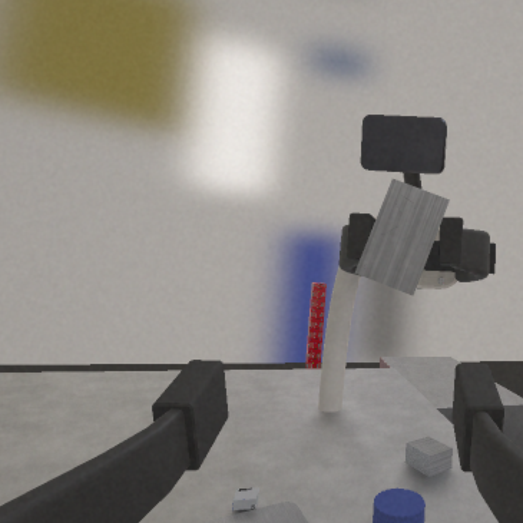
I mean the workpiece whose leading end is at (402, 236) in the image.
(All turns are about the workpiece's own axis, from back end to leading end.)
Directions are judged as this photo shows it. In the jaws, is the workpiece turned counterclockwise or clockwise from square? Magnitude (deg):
Clockwise, 18°
